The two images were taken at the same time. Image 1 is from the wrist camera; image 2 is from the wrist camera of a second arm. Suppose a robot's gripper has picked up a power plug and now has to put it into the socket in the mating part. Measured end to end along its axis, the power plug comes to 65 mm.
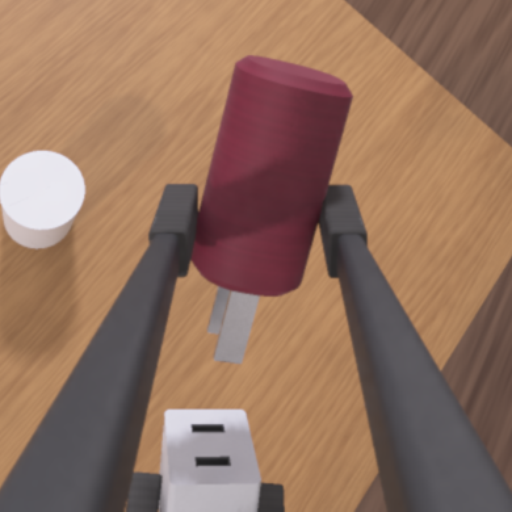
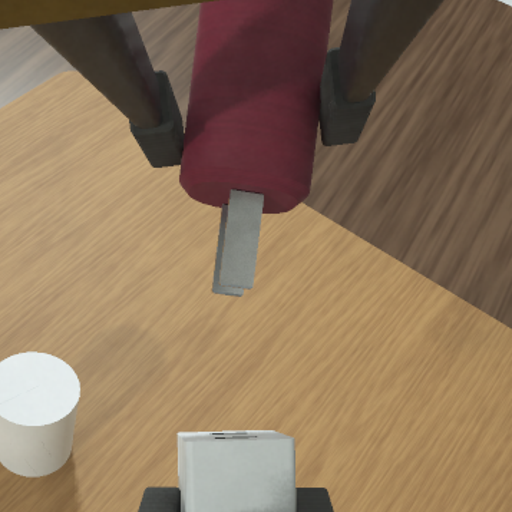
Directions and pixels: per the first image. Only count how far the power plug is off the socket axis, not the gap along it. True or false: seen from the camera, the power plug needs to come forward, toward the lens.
False

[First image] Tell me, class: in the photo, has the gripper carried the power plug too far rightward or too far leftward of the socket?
It has carried it too far rightward.

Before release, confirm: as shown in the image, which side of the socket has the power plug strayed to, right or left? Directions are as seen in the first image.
Right

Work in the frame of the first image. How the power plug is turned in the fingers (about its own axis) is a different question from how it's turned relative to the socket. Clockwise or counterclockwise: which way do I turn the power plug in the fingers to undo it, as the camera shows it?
clockwise

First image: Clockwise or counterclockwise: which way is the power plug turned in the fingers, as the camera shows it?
counterclockwise

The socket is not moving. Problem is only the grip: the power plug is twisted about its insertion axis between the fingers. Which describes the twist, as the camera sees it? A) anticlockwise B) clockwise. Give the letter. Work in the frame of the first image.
A

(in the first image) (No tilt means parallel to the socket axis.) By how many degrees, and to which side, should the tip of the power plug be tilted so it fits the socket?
8° to the right

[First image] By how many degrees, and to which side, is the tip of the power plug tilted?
8° to the left

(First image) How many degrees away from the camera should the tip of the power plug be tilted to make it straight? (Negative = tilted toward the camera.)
2°

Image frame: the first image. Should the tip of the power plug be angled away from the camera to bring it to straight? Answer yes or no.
yes

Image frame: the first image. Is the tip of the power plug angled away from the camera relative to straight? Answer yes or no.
no
